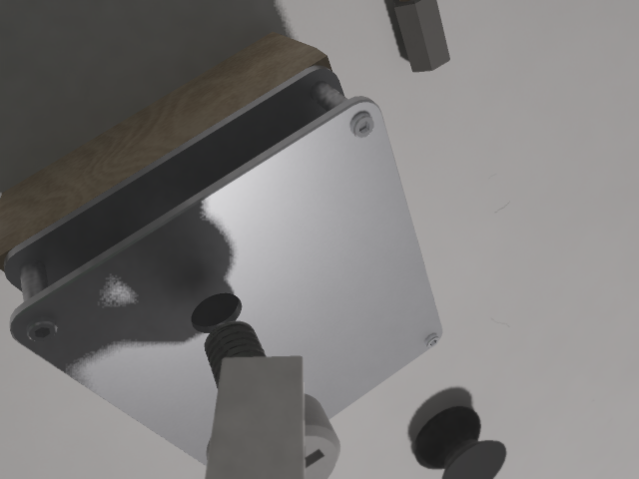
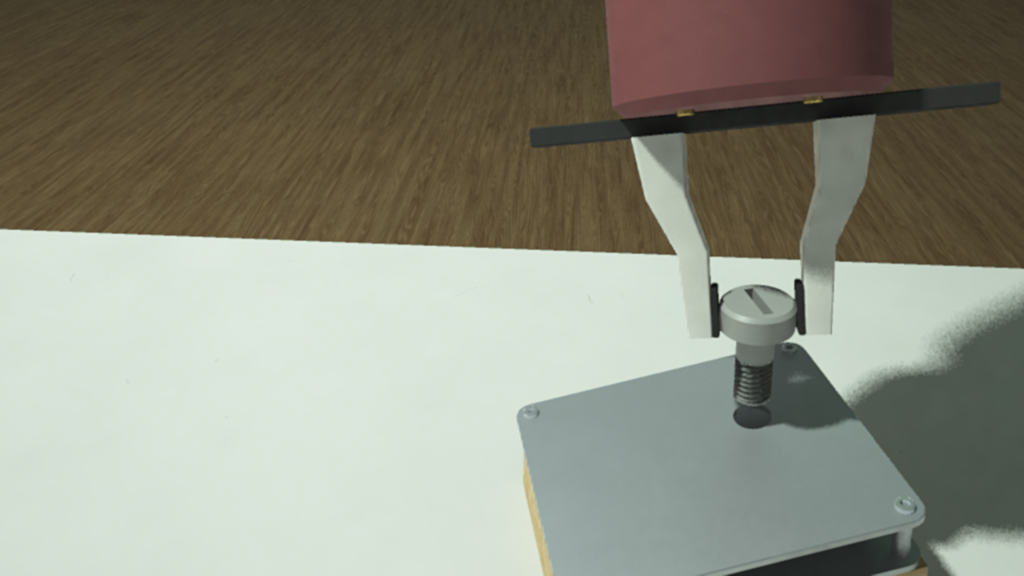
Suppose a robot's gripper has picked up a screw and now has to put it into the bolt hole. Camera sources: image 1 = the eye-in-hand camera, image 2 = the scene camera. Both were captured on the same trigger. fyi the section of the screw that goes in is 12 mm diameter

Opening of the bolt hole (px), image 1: (217, 313)
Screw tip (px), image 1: (229, 340)
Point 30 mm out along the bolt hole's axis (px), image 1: (268, 415)
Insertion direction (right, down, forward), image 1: [-0.46, -0.57, 0.68]
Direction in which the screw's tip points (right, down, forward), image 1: [-0.39, -0.52, 0.76]
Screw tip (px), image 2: (751, 395)
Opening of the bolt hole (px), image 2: (752, 416)
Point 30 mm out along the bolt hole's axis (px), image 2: (749, 343)
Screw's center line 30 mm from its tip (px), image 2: (757, 316)
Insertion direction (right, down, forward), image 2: [0.18, 0.83, 0.54]
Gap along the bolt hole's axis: 8.9 mm
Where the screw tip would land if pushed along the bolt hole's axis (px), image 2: (752, 415)
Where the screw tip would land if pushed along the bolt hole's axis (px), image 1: (216, 313)

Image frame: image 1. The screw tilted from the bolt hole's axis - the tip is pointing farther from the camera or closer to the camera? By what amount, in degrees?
Farther, 6°

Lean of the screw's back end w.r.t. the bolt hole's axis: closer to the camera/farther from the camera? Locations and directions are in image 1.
Closer

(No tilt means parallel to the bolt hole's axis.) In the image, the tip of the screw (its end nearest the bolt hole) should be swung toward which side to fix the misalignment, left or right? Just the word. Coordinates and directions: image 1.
left

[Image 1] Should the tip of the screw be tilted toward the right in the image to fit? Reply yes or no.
no
